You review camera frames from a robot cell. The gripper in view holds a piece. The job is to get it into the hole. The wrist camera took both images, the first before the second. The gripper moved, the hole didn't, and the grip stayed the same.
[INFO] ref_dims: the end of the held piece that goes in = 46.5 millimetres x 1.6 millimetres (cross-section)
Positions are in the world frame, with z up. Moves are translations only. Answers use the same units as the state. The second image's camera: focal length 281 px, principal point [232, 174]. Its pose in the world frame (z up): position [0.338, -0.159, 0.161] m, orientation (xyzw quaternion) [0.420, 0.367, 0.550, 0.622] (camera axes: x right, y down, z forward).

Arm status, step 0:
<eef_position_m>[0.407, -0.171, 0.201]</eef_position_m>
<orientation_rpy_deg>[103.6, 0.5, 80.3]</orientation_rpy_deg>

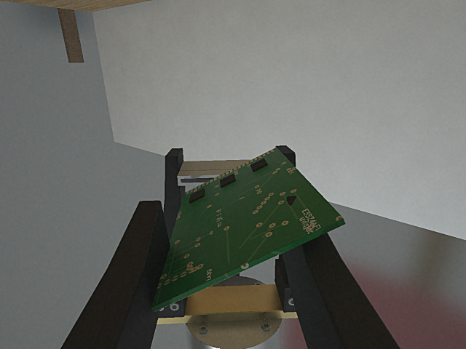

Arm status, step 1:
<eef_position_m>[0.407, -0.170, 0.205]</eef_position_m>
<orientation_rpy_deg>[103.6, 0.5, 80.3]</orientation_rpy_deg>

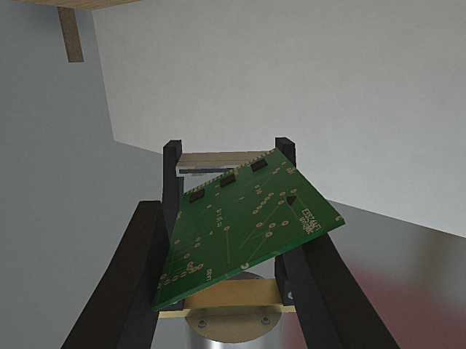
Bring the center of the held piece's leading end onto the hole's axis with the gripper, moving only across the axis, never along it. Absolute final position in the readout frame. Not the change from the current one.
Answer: [0.407, -0.170, 0.205]
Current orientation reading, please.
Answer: [103.6, 0.5, 80.3]
